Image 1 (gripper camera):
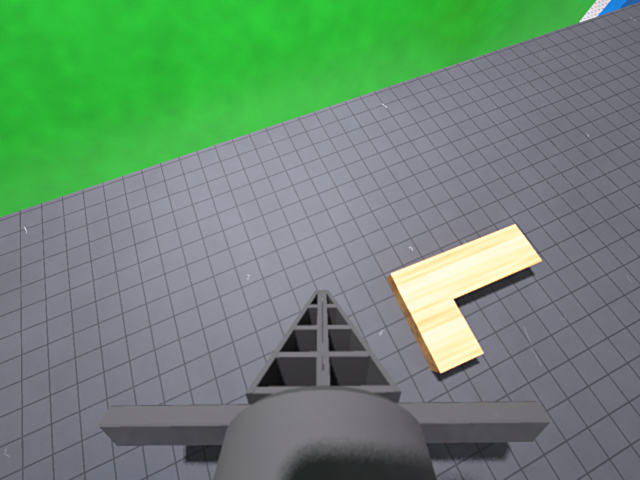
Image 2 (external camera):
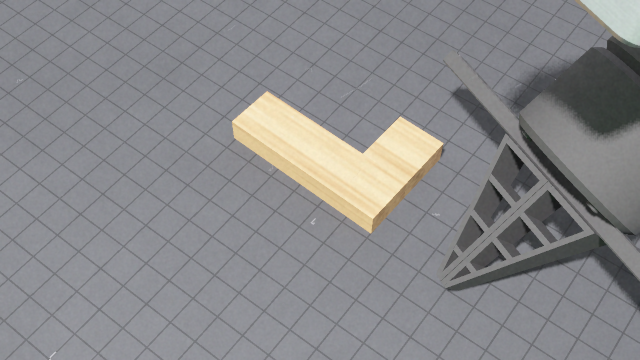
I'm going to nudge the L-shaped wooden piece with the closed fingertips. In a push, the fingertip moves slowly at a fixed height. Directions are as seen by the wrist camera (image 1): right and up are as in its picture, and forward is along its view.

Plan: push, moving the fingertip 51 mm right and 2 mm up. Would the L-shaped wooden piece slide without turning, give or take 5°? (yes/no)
yes
